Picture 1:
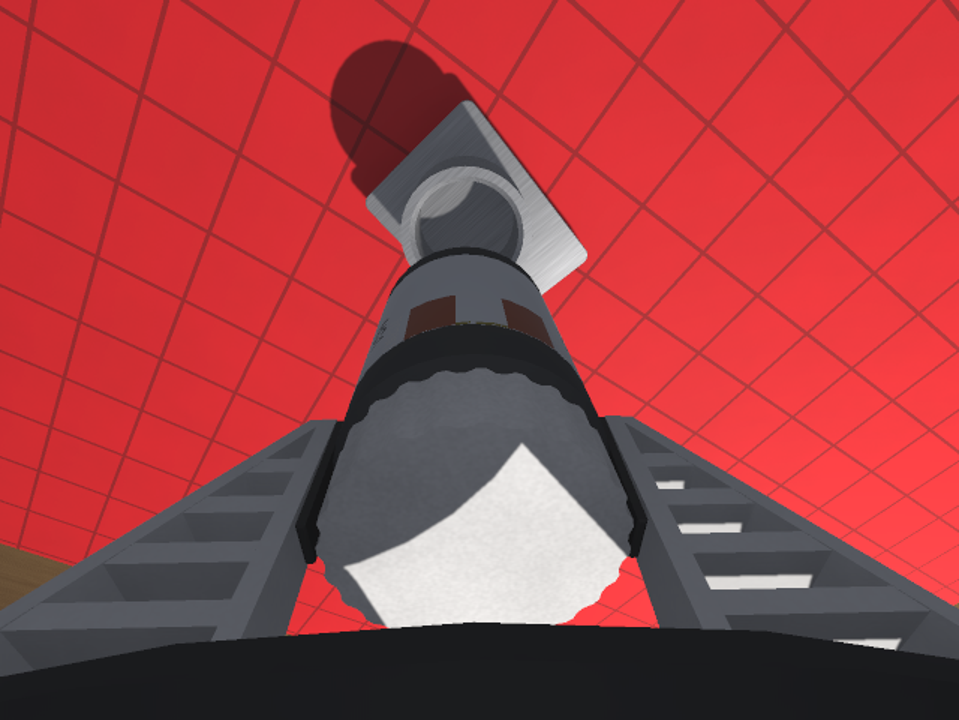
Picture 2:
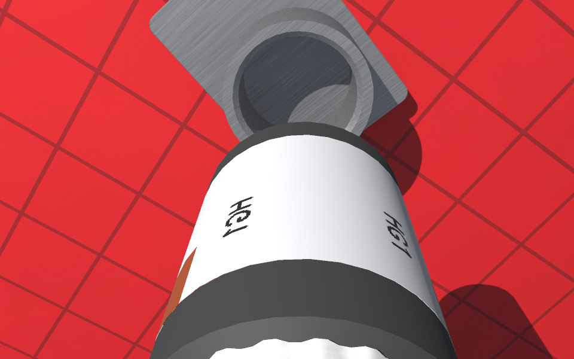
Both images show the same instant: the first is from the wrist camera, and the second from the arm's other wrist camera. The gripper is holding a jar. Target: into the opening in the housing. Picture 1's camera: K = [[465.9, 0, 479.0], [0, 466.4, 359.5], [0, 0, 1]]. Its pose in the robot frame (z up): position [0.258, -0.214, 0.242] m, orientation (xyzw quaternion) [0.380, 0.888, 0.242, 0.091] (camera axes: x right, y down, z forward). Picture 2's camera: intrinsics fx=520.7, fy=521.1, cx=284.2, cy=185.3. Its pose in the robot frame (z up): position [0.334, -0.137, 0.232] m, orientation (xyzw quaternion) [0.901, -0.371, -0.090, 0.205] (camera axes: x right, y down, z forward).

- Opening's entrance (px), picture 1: (466, 236)
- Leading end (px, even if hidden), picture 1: (465, 324)
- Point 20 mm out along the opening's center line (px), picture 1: (466, 250)
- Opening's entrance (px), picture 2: (297, 98)
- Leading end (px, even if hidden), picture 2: (303, 208)
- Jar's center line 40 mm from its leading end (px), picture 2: (302, 340)
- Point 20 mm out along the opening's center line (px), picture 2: (298, 115)
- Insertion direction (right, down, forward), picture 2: [0.01, -0.44, 0.90]
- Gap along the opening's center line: 85.2 mm
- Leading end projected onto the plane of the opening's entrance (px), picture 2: (298, 98)
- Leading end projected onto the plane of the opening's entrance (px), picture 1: (466, 237)

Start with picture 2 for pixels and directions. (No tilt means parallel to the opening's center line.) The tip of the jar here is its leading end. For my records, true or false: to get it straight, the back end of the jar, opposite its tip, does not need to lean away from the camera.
True

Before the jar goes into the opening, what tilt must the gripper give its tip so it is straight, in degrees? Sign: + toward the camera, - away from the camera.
-2°

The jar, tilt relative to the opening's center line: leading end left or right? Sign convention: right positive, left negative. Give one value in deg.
2

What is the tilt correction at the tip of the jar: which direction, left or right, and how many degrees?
Left, 2°

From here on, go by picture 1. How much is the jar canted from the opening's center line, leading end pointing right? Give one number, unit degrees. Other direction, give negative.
-1

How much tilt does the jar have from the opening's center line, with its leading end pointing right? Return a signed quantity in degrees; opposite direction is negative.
-1
